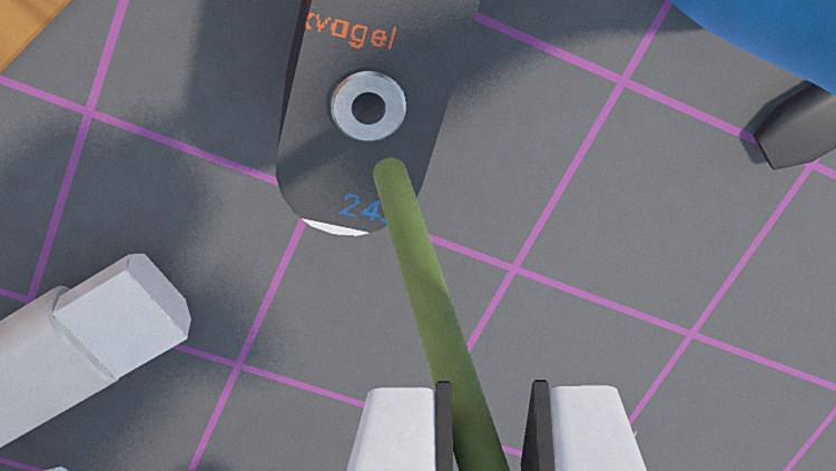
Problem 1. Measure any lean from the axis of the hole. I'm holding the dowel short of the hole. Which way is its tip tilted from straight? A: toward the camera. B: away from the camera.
A
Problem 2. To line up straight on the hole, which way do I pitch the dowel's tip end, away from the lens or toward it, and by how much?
Away from the lens, 6°
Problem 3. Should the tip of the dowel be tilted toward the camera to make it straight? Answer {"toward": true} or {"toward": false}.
{"toward": false}
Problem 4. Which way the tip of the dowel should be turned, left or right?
It should be turned to the right.
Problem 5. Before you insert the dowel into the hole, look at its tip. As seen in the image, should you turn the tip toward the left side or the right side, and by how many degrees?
The right side, 6 degrees
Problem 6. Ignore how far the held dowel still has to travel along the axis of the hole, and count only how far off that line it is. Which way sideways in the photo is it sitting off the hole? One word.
right
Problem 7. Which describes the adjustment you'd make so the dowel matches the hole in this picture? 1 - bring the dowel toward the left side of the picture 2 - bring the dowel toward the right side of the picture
1
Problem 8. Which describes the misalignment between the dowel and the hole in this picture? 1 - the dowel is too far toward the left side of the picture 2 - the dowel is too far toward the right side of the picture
2
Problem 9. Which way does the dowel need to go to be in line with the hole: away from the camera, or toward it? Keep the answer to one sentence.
It needs to go toward the camera.
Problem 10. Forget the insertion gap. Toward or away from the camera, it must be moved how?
Toward the camera
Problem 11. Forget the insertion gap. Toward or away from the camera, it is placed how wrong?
Too far away from the camera
